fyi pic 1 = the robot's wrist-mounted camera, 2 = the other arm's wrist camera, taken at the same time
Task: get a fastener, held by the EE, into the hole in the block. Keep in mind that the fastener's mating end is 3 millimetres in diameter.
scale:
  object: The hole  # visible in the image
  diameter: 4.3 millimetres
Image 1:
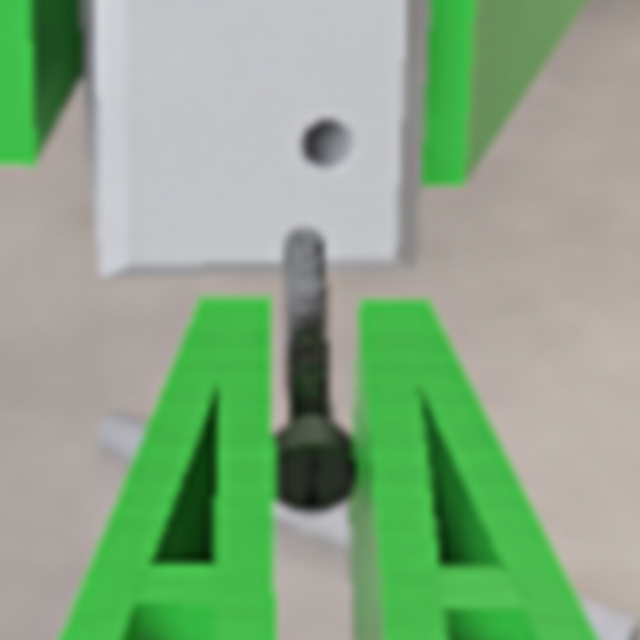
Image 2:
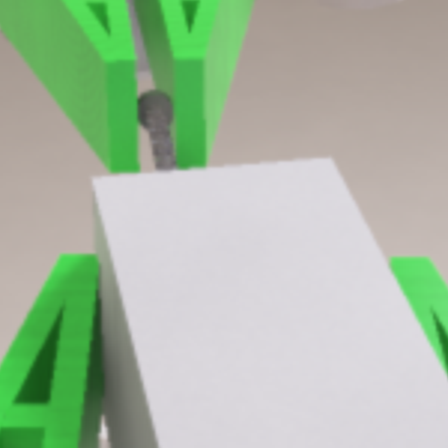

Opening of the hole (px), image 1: (328, 145)
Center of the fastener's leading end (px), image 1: (303, 242)
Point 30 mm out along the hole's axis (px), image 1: (379, 301)
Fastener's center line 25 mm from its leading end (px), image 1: (311, 456)
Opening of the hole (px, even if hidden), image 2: (163, 311)
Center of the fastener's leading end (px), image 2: (168, 174)
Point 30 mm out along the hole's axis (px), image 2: (127, 183)
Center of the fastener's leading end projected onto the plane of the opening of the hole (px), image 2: (205, 286)
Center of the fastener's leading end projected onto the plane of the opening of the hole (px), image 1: (267, 111)
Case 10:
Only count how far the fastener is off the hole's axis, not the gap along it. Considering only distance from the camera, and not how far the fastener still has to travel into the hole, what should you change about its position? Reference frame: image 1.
Move it farther from the camera
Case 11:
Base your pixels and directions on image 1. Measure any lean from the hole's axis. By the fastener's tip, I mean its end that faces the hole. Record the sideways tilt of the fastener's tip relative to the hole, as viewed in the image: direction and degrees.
Right, 7.5°
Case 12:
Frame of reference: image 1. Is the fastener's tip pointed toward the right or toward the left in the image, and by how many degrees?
Toward the right, 7.5°
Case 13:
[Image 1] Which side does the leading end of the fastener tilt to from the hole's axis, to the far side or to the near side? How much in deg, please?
Near side, 7.0 deg
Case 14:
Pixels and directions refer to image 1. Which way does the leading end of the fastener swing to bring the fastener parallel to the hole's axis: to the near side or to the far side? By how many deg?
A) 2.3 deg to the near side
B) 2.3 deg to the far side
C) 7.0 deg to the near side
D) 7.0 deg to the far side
D
